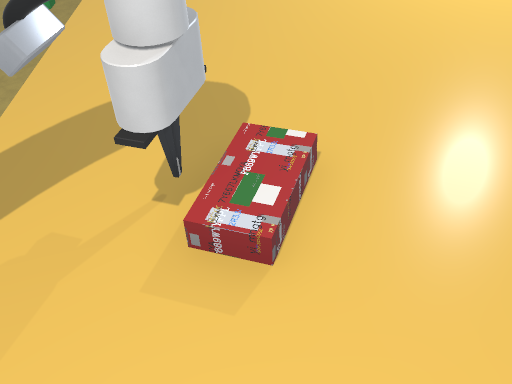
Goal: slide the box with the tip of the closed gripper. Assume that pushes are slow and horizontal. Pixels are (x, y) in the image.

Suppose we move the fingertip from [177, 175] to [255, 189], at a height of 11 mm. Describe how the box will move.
It slides along with almost no turn.
